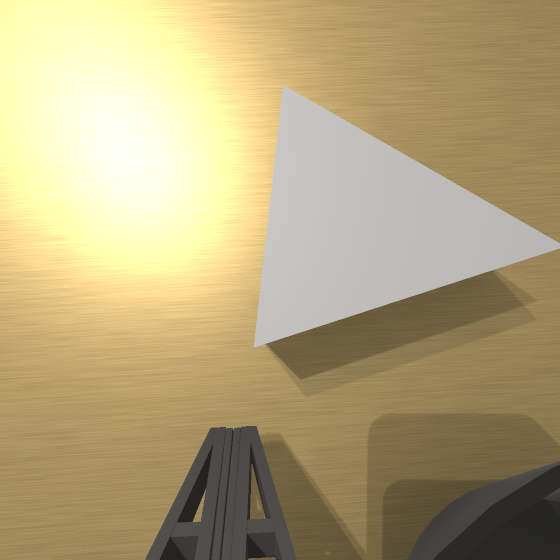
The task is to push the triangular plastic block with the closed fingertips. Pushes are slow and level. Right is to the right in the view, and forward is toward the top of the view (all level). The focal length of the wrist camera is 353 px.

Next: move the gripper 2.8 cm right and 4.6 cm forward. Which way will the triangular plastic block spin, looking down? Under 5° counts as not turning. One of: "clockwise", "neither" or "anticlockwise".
clockwise

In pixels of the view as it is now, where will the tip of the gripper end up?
(337, 266)
